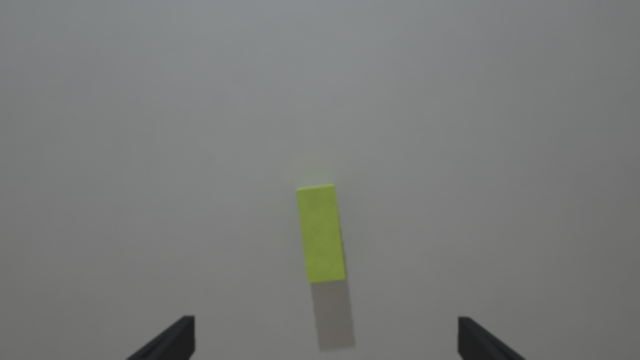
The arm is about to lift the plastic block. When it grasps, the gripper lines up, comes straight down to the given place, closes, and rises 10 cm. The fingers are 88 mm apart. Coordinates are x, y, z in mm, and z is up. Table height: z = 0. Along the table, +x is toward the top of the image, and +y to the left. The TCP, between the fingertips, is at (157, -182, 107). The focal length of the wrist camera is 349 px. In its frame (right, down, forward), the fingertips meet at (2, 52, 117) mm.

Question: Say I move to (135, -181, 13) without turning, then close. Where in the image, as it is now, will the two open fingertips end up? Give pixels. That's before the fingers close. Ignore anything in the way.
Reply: (251, 294) and (396, 295)

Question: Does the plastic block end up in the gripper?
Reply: No.
